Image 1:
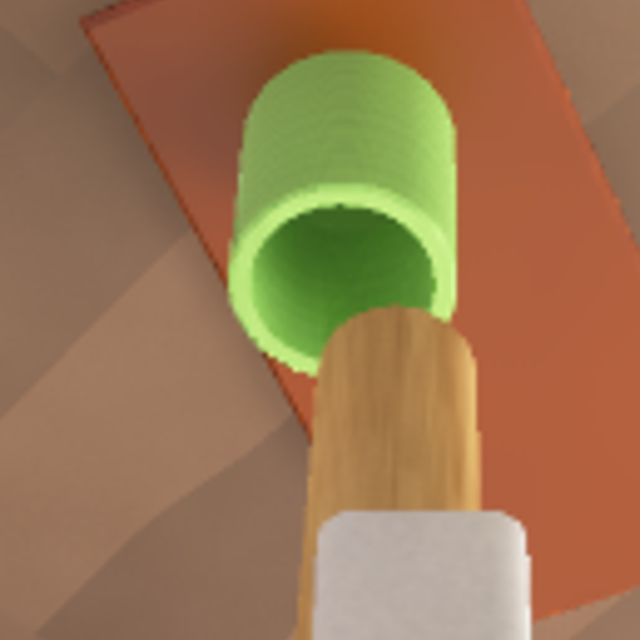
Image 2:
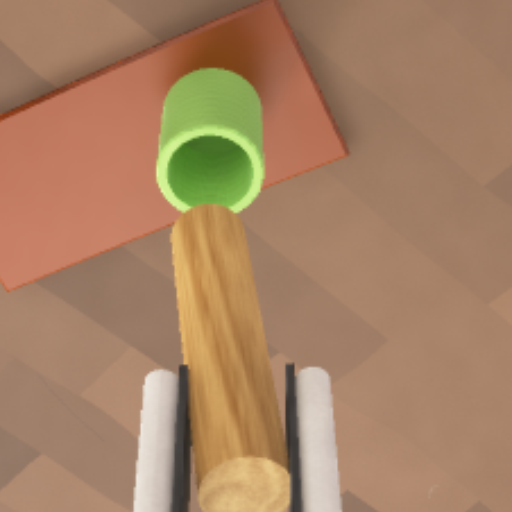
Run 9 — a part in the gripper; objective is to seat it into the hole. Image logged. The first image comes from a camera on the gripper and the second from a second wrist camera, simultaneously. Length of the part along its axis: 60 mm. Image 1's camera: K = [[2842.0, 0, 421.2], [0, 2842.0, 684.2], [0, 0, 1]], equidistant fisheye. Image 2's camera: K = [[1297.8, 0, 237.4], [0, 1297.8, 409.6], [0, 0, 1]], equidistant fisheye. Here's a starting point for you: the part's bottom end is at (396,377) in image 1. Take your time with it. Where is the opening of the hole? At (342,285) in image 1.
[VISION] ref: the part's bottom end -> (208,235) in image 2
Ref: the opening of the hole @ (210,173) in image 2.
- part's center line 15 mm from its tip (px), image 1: (393,479)
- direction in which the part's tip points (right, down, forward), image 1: [0.01, -0.56, 0.83]
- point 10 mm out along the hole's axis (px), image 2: (209,204)
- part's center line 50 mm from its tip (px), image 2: (238,441)
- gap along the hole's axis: 13 mm
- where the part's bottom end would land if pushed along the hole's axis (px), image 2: (209,196)
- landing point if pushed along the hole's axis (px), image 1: (397,287)

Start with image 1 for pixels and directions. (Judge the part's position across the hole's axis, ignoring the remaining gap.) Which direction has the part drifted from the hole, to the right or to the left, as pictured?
It has drifted to the right.

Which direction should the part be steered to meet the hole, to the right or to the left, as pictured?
It should be steered to the left.

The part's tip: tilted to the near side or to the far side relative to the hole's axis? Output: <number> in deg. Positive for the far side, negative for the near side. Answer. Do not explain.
5

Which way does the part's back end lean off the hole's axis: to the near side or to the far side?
near side
